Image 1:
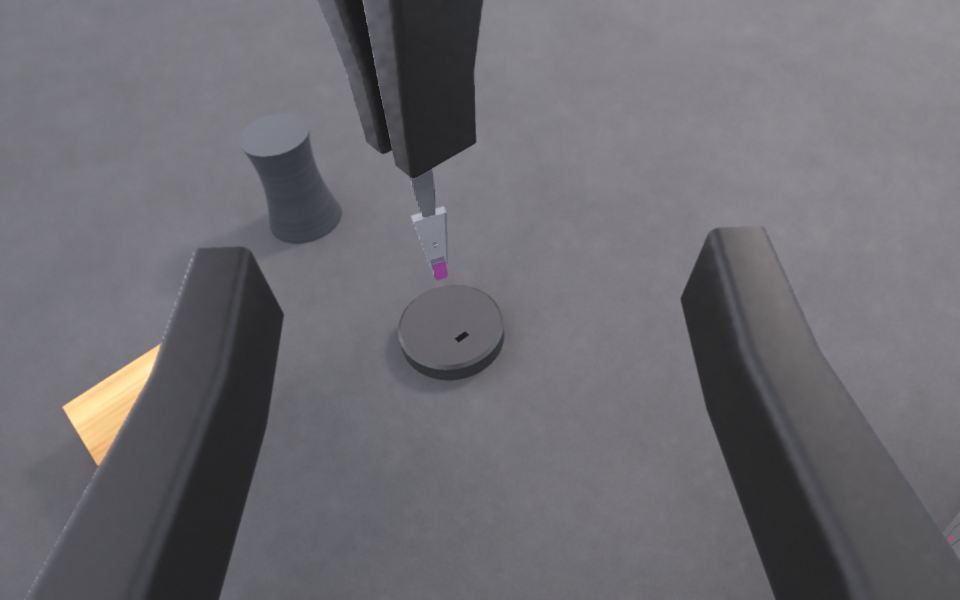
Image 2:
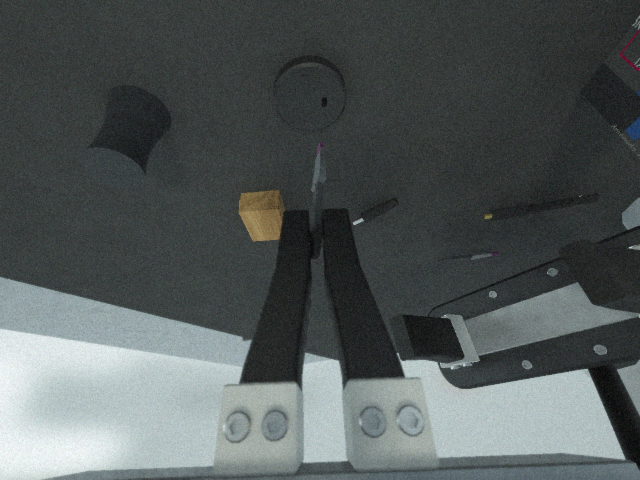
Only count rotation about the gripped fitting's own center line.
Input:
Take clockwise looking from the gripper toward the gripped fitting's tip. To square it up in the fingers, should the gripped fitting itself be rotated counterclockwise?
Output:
yes
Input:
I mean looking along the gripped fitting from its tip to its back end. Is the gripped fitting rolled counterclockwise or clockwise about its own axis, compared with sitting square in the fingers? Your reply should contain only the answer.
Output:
counterclockwise
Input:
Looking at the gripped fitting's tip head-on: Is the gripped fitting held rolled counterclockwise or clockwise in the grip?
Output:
counterclockwise
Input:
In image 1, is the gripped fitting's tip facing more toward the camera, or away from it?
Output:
away
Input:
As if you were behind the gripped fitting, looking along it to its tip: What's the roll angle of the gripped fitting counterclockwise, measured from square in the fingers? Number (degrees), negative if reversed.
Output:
-21.3
